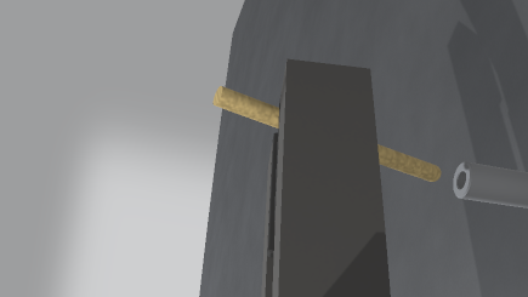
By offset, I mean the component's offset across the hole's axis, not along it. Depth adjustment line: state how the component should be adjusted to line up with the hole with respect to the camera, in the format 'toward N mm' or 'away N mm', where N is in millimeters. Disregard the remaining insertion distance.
toward 3.1 mm
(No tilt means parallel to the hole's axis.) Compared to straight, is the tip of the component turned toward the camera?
No
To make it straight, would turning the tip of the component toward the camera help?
Yes
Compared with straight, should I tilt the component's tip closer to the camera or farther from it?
Closer to the camera.
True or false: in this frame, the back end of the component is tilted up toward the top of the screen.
True
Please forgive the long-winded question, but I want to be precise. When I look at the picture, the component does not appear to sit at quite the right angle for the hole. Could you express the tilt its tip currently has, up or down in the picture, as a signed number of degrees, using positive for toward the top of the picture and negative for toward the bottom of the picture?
-8°
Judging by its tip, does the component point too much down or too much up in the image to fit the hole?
down
